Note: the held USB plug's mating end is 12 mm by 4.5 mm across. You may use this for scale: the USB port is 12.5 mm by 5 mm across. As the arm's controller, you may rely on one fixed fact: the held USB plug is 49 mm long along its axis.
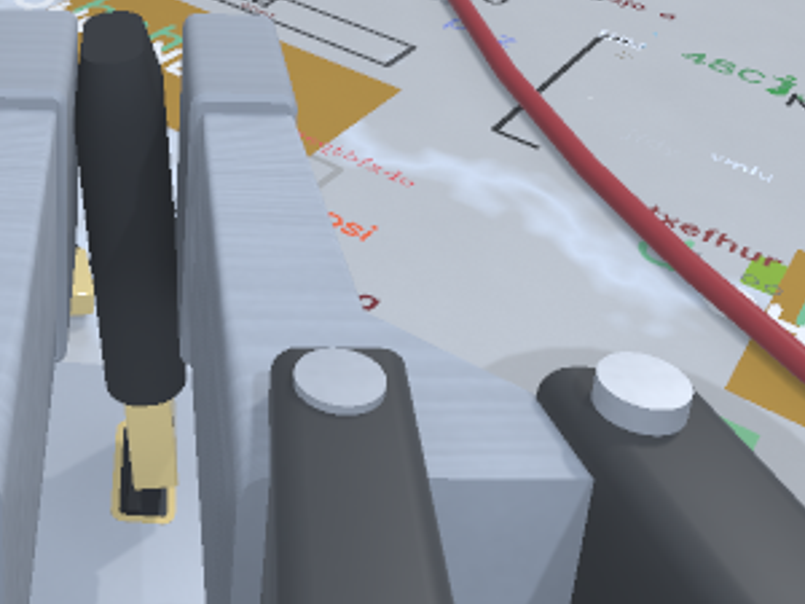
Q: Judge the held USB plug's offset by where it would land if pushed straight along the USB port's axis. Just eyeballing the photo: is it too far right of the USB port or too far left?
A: It's too far right.
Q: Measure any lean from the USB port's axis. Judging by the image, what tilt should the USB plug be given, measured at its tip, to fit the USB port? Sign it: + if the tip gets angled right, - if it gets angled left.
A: -9.2°
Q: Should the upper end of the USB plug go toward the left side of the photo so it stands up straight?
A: No
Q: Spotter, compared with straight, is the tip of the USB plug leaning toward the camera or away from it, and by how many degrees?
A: Away from the camera, 2.6°
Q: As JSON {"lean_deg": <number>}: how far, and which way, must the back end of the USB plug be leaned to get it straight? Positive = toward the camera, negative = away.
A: {"lean_deg": -2.6}
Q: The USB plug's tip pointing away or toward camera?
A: away
